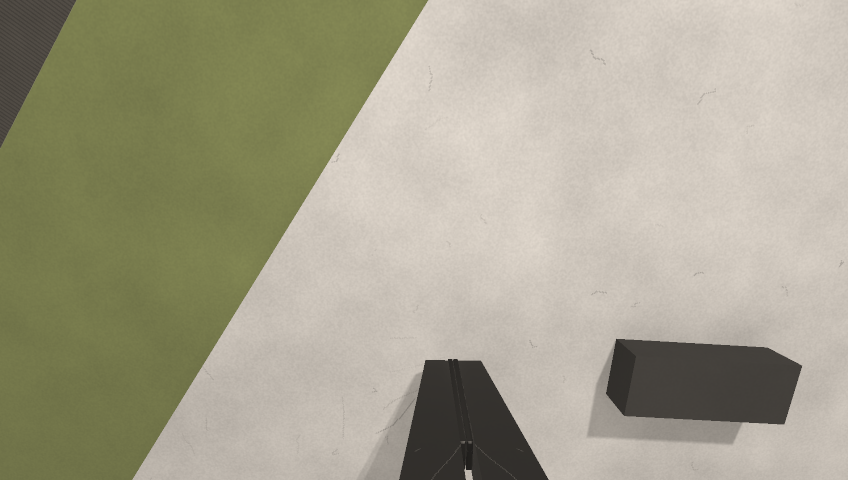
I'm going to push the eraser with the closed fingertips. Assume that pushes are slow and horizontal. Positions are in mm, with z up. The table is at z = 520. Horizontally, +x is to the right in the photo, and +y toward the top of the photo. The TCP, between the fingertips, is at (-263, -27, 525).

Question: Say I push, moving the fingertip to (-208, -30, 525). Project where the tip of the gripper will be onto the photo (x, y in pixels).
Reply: (627, 376)

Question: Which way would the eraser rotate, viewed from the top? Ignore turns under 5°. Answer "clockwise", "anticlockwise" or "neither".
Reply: neither

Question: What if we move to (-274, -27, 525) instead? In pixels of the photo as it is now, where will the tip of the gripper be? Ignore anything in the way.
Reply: (418, 369)
